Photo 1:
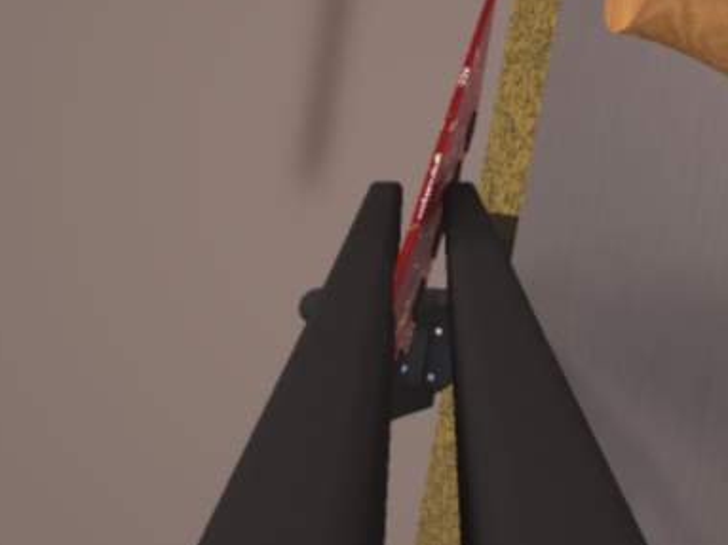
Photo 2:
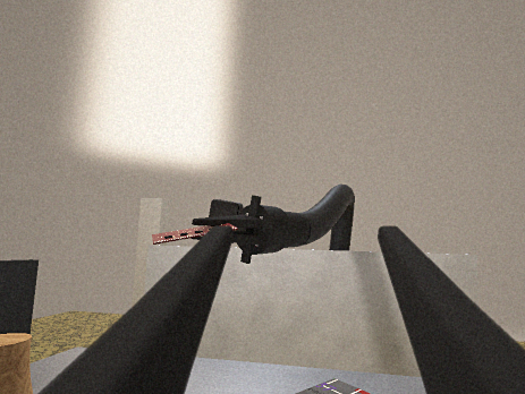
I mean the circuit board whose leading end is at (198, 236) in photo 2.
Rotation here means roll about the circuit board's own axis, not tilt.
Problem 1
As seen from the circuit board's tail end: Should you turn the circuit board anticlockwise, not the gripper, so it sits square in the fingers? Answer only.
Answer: yes
